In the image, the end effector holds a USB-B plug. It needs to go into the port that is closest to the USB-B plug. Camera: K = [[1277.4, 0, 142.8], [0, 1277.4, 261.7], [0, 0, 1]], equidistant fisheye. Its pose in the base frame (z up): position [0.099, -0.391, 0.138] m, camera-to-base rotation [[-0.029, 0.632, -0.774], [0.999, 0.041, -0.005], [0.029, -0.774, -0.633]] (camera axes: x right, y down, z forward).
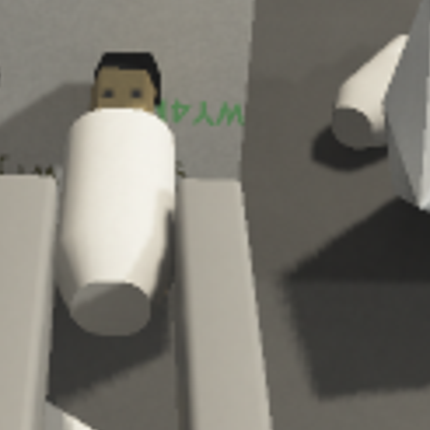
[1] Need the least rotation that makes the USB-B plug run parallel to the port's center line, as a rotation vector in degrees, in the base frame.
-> [0, -2, -1]
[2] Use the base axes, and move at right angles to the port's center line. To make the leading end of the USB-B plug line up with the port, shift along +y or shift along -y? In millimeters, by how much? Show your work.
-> Move right ≈ 0.4 mm, along [0.00, 1.00, -0.05]
Move to the far side ≈ -0.9 mm, along [0.00, -0.05, -1.00]
y: 0.4 × 1.0 + -0.9 × -0.05 = 0.4 mm
=> +y, 0.4 mm
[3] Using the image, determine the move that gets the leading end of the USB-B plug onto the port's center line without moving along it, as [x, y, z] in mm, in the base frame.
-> [0.0, 0.5, 0.9]
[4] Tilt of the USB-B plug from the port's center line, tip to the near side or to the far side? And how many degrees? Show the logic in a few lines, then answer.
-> If it were straight, the USB-B plug would be seen about 32° from end-on
It's seen about 34° from end-on
Its back end leans 34 - 32 = 2° to the far side, so its tip points to the near side
=> Near side, 2°
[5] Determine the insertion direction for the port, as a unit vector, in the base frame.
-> [-1.00, 0.00, 0.00]
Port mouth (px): [127, 79]
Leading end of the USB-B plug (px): [123, 92]
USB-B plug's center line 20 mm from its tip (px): [117, 190]
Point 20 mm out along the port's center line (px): [120, 169]
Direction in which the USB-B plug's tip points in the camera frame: [0.02, -0.67, 0.75]
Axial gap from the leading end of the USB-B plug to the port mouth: 1.7 mm
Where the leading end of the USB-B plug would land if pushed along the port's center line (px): [123, 85]
